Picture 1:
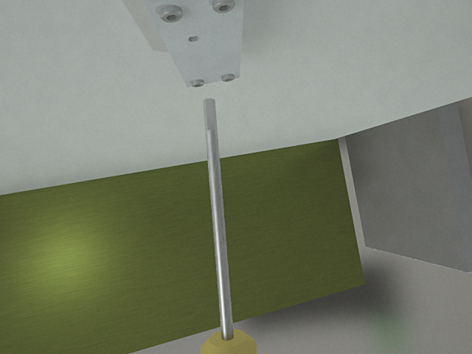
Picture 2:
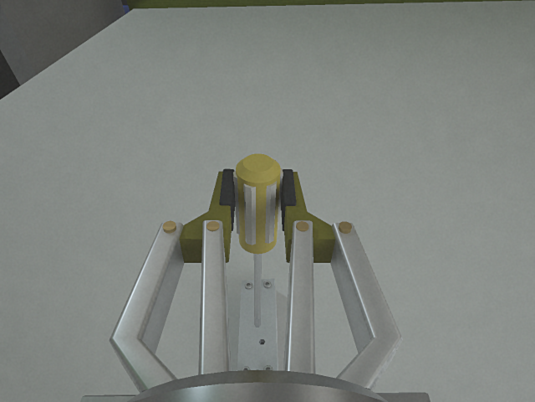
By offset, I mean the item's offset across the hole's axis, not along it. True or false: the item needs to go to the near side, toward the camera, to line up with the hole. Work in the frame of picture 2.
True
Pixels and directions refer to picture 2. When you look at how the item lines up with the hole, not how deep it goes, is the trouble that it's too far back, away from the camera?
Yes
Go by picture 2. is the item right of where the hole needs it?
no
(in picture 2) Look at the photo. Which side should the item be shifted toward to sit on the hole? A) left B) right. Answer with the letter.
B
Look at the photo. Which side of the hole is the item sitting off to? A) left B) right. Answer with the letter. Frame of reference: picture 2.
A
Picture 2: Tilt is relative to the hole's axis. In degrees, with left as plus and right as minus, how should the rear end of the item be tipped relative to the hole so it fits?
+6°
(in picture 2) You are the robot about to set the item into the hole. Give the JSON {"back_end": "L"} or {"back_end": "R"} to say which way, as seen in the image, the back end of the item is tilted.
{"back_end": "R"}
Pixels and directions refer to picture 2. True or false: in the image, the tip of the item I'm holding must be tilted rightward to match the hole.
True
